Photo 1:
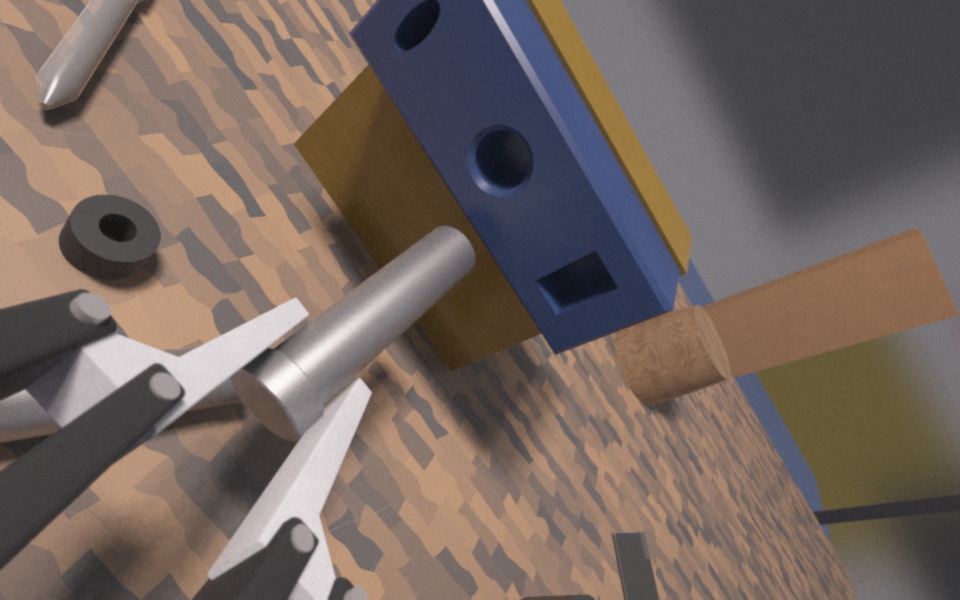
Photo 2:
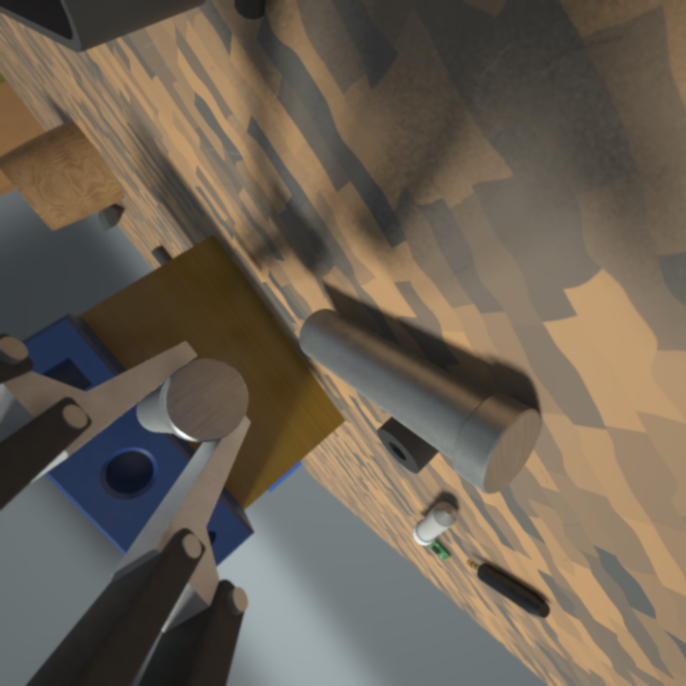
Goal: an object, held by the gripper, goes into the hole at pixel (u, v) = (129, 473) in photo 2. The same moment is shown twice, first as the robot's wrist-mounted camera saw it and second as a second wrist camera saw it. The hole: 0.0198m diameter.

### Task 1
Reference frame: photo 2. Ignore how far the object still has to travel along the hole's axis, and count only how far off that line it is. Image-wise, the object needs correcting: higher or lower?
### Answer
Lower
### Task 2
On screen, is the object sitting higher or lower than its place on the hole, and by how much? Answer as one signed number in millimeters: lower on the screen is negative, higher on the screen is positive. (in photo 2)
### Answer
+30 mm
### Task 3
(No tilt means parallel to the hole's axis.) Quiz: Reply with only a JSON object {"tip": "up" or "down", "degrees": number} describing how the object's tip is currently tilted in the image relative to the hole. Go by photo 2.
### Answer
{"tip": "down", "degrees": 10}
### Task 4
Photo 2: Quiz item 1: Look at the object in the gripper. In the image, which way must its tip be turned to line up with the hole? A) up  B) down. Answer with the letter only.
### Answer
A
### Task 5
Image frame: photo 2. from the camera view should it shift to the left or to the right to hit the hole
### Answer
to the left
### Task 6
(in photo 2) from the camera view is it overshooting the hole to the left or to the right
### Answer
to the right
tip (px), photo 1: (452, 250)
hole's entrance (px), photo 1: (499, 161)
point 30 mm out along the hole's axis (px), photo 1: (461, 181)
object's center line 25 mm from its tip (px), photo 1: (407, 287)
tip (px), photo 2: (160, 409)
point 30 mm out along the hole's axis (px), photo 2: (123, 496)
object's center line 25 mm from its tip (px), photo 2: (171, 407)
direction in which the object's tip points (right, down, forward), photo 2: [-0.53, 0.17, 0.83]
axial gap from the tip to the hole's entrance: 11 mm
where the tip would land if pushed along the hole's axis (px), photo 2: (161, 406)
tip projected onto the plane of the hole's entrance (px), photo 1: (465, 240)
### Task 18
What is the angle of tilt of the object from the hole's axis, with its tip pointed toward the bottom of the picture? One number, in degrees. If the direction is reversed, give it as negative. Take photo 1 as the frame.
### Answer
-10
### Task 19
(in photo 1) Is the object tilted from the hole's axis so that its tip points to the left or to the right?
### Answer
right
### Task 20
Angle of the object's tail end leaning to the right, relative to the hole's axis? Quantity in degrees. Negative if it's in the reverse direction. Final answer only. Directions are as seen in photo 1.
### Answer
-9
